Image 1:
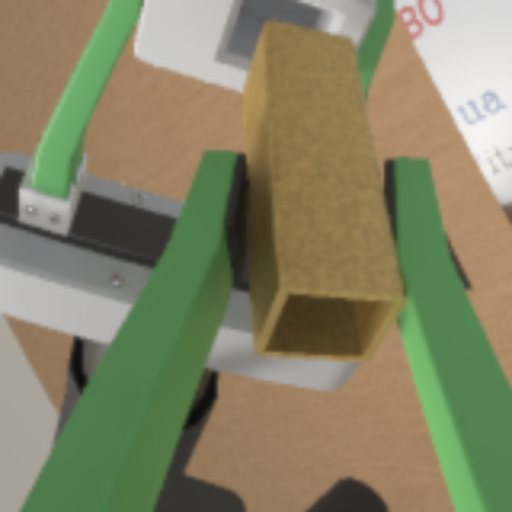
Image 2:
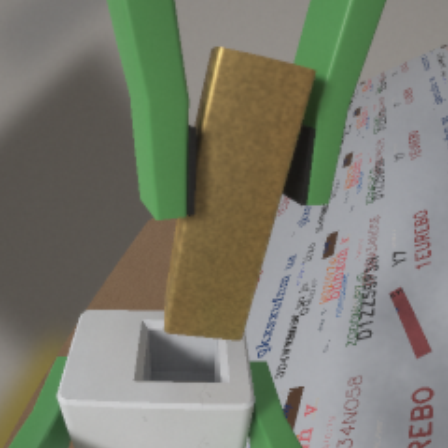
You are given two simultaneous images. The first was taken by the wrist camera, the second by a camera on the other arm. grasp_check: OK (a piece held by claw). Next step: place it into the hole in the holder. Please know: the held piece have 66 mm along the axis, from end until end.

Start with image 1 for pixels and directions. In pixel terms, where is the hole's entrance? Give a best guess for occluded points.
(277, 38)

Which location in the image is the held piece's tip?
(297, 65)

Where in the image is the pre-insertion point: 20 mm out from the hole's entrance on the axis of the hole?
(267, 97)

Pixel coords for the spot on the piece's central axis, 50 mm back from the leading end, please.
(317, 249)

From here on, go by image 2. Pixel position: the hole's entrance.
(182, 349)

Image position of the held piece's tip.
(201, 314)

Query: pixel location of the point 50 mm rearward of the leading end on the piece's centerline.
(243, 125)

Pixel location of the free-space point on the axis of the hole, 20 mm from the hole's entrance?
(183, 289)

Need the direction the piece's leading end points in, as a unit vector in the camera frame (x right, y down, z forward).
[-0.23, 0.82, 0.53]

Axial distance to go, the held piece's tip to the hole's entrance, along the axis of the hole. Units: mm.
10 mm

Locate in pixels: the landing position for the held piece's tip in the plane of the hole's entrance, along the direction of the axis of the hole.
(200, 342)

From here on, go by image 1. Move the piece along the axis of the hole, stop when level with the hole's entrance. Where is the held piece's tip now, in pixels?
(301, 36)

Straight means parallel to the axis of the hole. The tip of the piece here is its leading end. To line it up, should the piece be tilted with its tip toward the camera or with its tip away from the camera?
Tilt it 4° with its tip toward the camera.

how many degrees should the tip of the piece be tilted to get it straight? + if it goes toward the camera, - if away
+4°

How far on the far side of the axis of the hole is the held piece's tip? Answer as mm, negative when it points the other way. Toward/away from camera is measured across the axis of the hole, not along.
-2

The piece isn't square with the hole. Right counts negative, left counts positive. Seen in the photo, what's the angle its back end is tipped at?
-8°

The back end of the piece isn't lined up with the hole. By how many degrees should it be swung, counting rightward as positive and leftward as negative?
-8°

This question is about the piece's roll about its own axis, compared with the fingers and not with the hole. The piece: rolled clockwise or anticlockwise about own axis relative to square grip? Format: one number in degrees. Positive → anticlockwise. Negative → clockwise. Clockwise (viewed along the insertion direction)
-18
